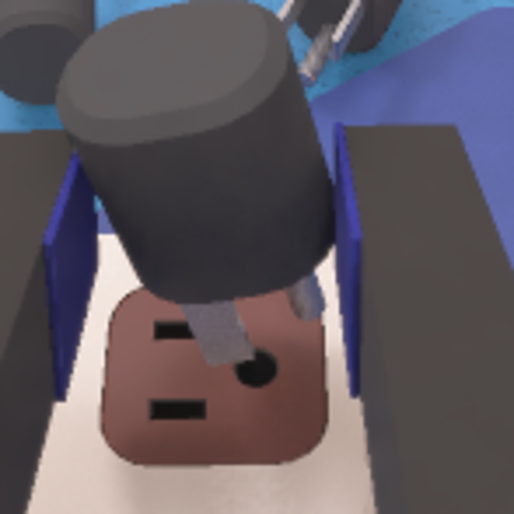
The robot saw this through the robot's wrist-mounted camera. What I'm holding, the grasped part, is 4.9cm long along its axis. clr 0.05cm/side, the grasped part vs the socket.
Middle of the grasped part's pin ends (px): [268, 315]
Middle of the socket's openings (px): [215, 367]
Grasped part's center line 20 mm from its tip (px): [231, 221]
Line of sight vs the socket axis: 31°
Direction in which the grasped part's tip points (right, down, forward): [0.24, 0.75, 0.62]
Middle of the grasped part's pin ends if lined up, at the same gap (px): [212, 324]
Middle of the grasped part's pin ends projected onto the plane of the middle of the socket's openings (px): [269, 358]
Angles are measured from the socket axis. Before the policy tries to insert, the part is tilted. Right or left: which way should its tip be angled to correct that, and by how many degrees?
Left, 13 degrees
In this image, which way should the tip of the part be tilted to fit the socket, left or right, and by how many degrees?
Left, 13 degrees
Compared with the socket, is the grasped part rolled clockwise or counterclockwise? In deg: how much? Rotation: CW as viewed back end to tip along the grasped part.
0°
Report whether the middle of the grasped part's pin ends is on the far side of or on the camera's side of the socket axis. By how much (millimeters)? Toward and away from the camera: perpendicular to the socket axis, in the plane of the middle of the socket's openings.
1.1 mm to the far side
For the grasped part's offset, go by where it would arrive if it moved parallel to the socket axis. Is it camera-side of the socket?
No.
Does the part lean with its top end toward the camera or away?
away
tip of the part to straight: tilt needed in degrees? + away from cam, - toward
+5°
